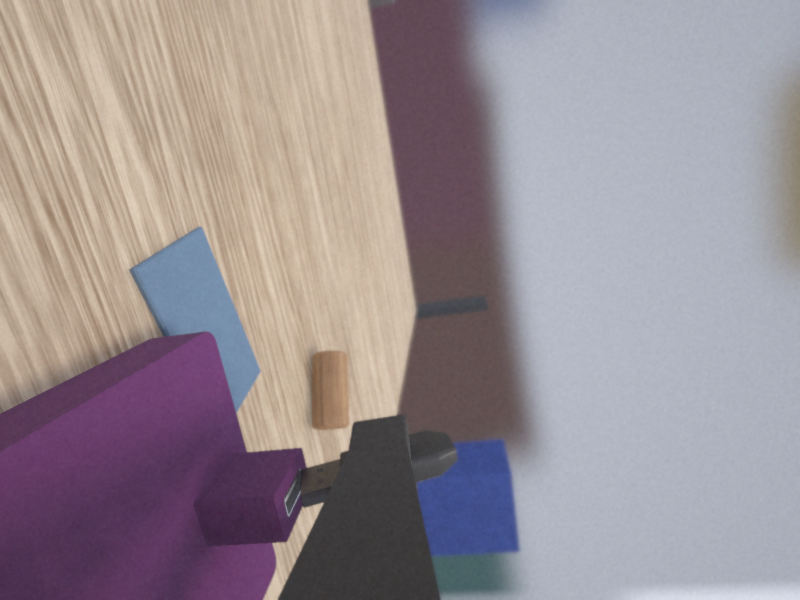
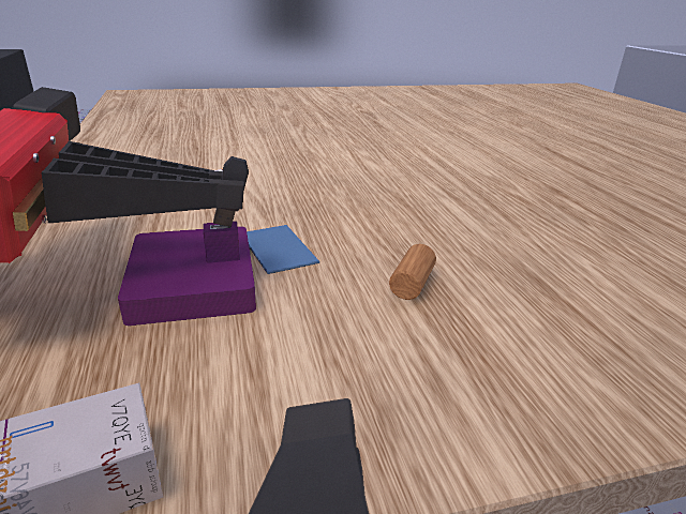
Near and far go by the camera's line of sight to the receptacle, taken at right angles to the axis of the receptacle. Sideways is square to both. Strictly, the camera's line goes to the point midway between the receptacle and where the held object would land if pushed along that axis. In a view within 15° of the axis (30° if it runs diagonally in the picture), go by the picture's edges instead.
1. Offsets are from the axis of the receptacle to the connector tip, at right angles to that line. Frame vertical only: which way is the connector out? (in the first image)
Toward the top
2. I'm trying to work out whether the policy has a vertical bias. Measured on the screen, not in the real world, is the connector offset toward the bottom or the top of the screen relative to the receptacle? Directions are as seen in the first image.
Top
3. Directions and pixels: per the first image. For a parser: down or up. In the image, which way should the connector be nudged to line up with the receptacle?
down
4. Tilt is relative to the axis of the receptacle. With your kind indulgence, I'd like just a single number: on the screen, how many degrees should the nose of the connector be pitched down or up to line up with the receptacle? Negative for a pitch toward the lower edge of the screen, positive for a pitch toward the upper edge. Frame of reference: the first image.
+10.9°
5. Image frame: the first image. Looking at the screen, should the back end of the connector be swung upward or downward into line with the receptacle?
downward
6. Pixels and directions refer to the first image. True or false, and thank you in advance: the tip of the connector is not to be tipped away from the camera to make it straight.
False
